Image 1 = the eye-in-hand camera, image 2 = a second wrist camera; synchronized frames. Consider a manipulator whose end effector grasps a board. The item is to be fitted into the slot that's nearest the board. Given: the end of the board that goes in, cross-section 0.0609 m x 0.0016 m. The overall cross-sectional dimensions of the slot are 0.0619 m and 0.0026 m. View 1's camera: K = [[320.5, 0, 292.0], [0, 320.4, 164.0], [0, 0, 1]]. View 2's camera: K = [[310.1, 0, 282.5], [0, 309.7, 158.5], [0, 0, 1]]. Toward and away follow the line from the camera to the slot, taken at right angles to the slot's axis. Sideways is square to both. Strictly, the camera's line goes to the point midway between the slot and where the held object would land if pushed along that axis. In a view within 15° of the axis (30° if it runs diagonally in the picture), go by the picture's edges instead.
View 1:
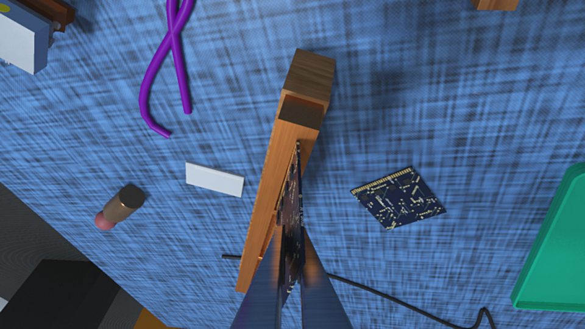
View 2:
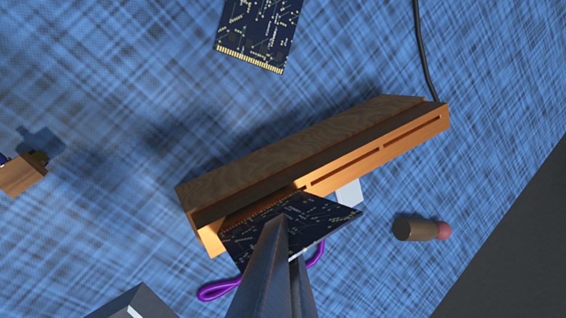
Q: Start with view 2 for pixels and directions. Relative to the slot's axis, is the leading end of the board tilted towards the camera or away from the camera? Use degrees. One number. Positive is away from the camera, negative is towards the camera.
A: +9.8
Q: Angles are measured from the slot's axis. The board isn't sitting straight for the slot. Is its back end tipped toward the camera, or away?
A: Toward
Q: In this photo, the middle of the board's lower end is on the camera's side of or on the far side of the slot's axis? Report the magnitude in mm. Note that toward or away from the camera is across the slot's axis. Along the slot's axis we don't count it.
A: 2 mm to the camera's side
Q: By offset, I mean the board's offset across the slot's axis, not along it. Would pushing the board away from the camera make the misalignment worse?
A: No
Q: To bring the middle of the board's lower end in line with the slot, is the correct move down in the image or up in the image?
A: up
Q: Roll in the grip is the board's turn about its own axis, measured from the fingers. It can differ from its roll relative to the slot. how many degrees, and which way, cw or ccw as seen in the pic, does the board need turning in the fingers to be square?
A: 13.1° ccw
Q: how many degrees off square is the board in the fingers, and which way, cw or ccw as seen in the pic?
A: 13.1° cw
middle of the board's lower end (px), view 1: [286, 177]
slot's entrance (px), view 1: [285, 181]
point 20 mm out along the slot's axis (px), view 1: [279, 207]
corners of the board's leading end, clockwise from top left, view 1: [295, 140], [298, 141], [279, 206], [276, 206]
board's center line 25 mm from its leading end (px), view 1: [287, 212]
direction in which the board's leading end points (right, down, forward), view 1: [-0.02, -0.73, 0.69]
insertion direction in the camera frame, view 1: [0.16, -0.68, 0.71]
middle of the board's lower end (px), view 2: [260, 211]
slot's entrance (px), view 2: [266, 207]
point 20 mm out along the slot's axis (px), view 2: [279, 220]
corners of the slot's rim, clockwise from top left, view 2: [222, 228], [305, 185], [306, 188], [223, 232]
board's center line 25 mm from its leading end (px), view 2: [274, 221]
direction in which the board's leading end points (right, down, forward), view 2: [-0.38, -0.06, 0.92]
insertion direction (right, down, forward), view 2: [-0.44, -0.23, 0.87]
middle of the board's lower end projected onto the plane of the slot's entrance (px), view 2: [260, 211]
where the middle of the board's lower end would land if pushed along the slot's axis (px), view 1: [286, 176]
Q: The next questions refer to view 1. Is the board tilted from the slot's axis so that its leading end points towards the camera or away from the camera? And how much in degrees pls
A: 0.9° towards
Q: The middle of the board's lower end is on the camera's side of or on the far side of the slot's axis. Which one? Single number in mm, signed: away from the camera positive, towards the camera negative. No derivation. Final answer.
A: -5
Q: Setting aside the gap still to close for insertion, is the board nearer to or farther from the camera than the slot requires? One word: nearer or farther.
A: nearer
